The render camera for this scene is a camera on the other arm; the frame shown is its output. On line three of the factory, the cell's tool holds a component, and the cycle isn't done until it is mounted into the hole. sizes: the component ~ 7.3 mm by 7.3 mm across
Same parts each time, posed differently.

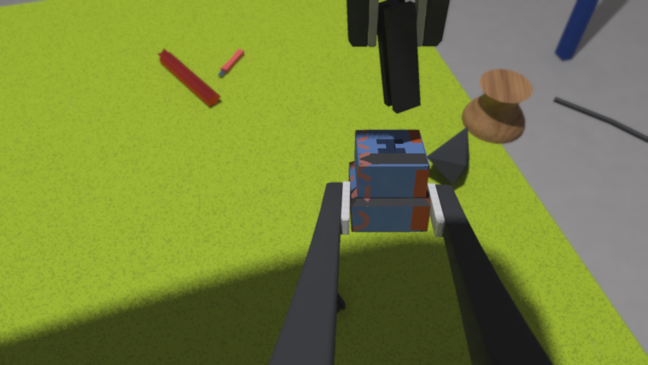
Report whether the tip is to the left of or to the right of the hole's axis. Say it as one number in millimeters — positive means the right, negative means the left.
+2.1
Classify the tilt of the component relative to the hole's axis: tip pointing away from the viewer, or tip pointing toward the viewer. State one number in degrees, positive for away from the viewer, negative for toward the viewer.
+2
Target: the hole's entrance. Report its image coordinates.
(390, 146)
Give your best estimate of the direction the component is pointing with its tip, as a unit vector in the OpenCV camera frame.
[0.16, 0.79, 0.59]

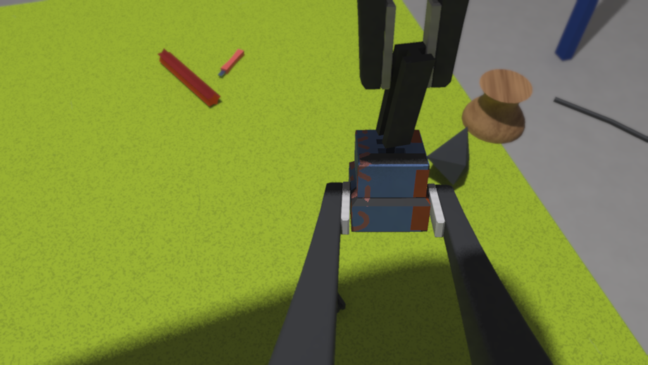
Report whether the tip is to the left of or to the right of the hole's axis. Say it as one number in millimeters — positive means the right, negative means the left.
+0.3
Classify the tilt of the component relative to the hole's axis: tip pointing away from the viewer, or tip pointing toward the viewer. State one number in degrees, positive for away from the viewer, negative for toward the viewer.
+13
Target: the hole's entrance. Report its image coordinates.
(390, 146)
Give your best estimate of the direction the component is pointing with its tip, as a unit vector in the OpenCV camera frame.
[-0.09, 0.64, 0.76]

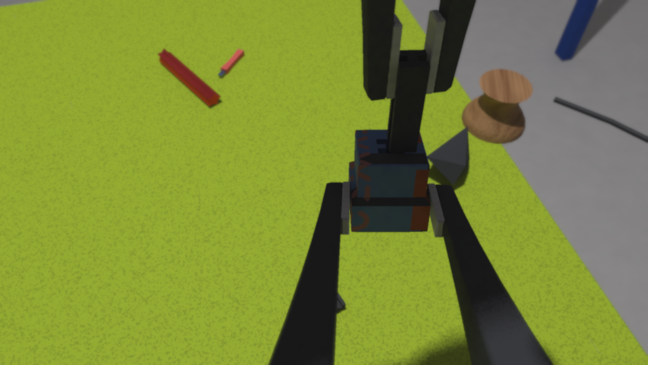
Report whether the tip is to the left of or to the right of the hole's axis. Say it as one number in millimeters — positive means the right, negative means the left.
+2.9
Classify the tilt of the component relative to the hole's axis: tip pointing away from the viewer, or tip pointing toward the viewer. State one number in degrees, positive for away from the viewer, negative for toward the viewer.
+11
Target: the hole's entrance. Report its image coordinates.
(390, 146)
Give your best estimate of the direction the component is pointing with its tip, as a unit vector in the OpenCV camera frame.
[0.01, 0.68, 0.73]

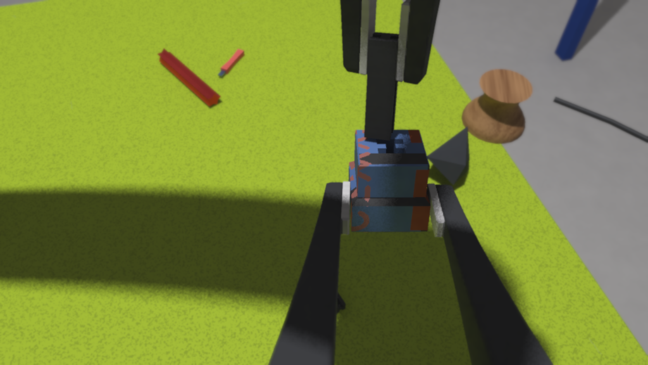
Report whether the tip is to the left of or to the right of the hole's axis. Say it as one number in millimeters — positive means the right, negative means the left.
-3.5
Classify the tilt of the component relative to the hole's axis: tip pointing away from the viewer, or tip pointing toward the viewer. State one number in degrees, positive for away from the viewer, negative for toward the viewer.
-4
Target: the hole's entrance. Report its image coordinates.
(390, 146)
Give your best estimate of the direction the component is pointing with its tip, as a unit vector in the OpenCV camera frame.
[0.00, 0.85, 0.52]

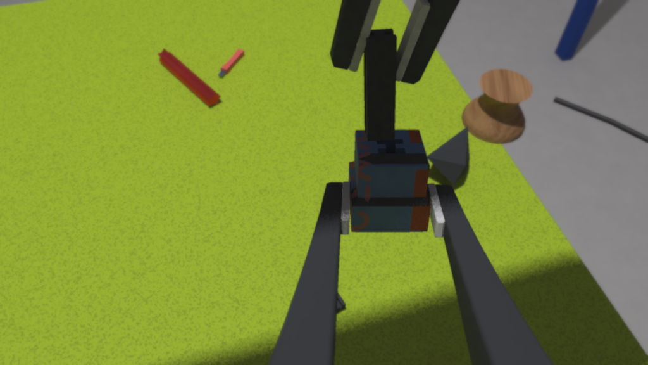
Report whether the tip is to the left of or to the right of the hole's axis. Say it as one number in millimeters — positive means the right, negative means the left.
-3.4
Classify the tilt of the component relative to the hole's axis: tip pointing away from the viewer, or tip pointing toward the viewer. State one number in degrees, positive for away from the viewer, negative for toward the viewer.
-3
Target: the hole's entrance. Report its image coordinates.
(390, 146)
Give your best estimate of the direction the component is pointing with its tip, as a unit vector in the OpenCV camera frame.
[0.05, 0.84, 0.54]

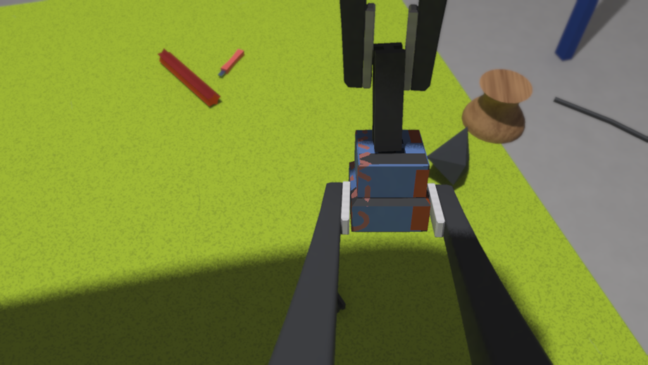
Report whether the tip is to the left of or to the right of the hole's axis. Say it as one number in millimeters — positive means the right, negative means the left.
-1.2
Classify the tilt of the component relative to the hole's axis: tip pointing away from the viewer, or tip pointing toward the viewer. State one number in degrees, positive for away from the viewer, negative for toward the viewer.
-2
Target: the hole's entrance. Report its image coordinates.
(390, 146)
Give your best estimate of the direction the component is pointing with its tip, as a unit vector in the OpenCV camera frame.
[0.05, 0.83, 0.56]

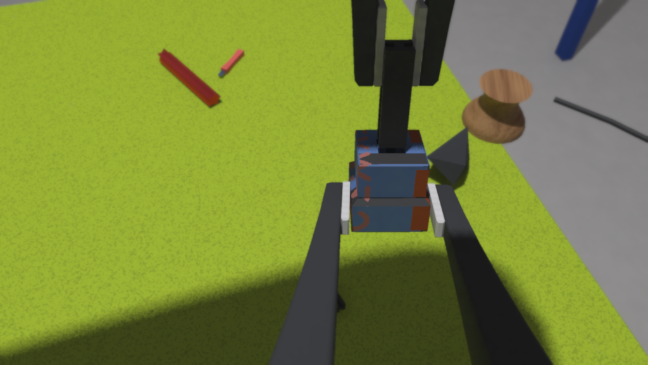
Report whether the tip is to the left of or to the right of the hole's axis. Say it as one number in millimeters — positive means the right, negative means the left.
0.0
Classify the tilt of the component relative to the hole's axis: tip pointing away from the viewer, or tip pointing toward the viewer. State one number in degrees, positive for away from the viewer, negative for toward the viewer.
0
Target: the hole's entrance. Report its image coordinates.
(390, 146)
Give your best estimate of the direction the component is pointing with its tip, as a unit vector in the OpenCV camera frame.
[0.01, 0.81, 0.59]

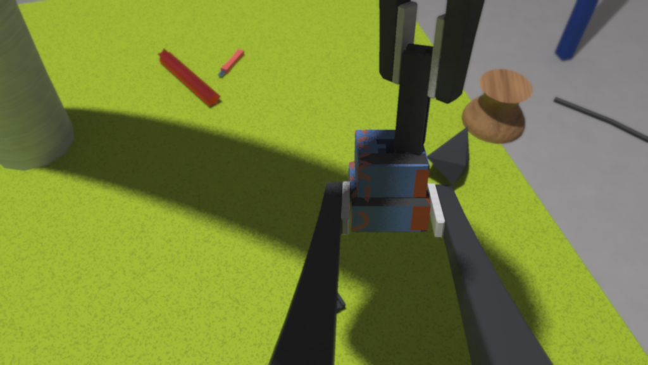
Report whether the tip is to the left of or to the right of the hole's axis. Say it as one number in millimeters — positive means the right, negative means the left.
+5.2
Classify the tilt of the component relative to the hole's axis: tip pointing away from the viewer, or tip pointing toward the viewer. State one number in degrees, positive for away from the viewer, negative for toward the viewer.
0
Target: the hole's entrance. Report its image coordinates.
(390, 146)
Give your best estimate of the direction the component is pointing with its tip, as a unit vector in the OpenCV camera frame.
[0.01, 0.81, 0.59]
